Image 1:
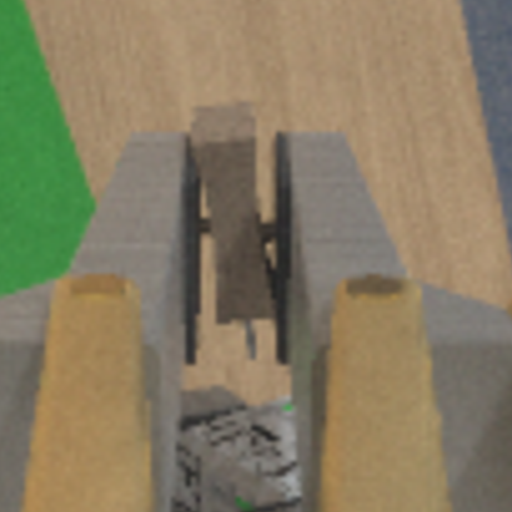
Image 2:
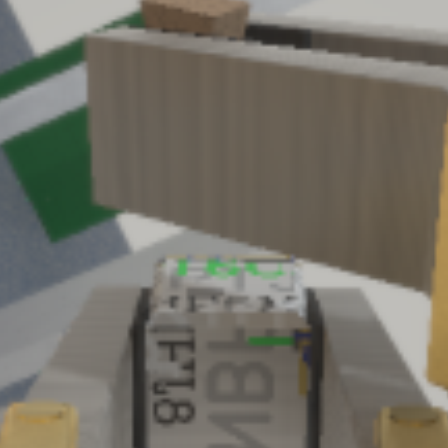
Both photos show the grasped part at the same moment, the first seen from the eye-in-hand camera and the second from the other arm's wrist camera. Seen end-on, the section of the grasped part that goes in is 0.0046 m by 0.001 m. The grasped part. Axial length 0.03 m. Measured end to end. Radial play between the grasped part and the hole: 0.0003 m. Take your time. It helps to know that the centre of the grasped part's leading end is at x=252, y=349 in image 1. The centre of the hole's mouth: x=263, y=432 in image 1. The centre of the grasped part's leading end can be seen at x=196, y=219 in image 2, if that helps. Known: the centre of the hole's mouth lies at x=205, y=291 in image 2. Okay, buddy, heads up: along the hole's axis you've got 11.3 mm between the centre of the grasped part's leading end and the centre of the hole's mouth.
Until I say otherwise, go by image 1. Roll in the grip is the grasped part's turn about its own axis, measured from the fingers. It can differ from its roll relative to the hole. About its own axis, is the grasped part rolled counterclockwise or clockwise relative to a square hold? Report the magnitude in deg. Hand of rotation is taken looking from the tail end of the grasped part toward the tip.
Can't tell exactly from this view: somewhere between 24 degrees clockwise and 13 degrees counterclockwise. I'd look again from closer, or from another side.
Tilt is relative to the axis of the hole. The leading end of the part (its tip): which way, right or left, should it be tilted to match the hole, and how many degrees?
Left, 7°
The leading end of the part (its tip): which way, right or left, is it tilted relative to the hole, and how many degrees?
Right, 7°
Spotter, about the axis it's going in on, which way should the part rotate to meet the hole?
Counterclockwise
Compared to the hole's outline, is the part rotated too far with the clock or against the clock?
with
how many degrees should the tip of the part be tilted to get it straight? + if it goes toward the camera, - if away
+6°
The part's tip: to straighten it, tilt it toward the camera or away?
Toward, by 6°.
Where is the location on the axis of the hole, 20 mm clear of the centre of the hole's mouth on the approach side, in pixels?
x=266, y=285
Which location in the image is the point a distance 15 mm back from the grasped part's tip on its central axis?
x=238, y=240
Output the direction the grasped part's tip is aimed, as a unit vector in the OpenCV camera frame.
[0.12, 0.90, 0.42]
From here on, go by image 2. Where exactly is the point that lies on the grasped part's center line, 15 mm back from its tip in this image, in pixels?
x=195, y=116
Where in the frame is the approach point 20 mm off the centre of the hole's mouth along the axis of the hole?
x=205, y=155
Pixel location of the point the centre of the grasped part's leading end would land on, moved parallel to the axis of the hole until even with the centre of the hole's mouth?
x=196, y=294
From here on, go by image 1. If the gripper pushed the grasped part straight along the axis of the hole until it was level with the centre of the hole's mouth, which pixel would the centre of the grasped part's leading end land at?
x=251, y=431
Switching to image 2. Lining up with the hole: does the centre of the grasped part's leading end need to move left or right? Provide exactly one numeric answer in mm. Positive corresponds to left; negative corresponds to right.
-1.2
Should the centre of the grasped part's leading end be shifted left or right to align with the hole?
Right
